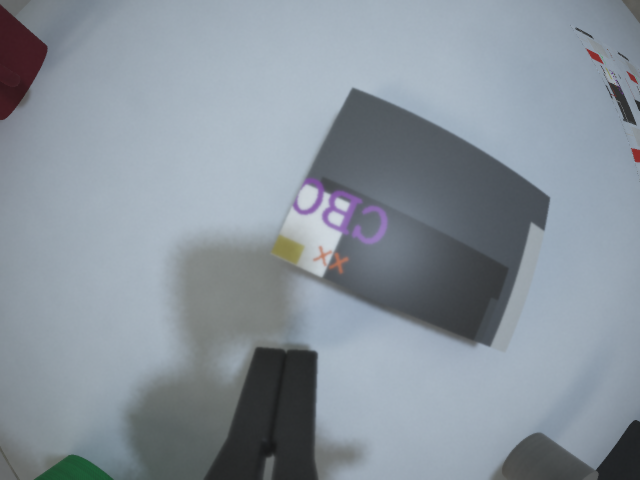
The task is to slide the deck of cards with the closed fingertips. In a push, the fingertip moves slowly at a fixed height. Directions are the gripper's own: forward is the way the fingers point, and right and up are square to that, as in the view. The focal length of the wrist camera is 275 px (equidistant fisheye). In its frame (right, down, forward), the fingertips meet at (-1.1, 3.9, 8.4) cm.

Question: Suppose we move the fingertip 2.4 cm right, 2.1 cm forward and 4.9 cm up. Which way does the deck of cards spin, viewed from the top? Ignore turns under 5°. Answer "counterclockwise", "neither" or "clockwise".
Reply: clockwise
